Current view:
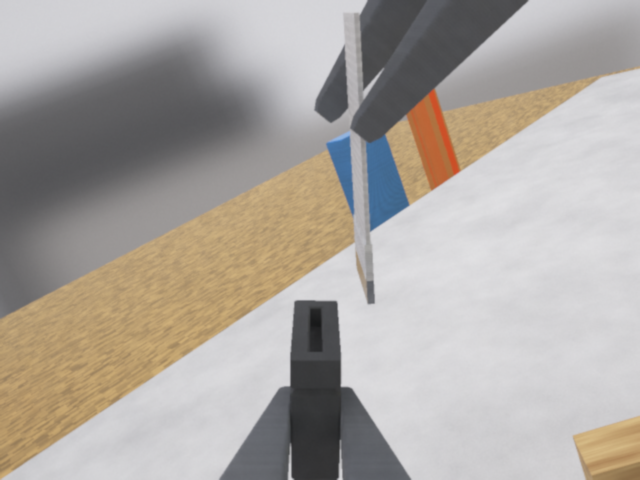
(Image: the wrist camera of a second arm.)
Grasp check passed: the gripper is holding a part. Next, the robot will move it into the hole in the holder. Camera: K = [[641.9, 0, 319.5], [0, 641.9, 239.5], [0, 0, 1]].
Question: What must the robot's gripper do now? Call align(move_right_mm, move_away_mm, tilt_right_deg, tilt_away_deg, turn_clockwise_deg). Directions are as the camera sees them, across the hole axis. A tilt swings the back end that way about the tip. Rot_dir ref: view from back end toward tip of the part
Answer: align(-8.2, -0.7, 4, 1, 3)

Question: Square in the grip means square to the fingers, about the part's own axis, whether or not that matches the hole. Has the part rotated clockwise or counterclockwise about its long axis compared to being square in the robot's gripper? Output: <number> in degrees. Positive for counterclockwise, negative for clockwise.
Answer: -14

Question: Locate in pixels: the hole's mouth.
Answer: [315, 327]

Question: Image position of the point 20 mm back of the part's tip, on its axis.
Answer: [358, 168]

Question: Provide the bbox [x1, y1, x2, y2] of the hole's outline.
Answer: [309, 307, 322, 351]

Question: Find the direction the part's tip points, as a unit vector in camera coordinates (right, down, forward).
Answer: [0.07, 0.94, 0.34]

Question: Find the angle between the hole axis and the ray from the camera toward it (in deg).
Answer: 63

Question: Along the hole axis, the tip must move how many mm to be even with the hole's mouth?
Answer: 7.8 mm

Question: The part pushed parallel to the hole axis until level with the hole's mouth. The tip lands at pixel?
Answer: [363, 326]
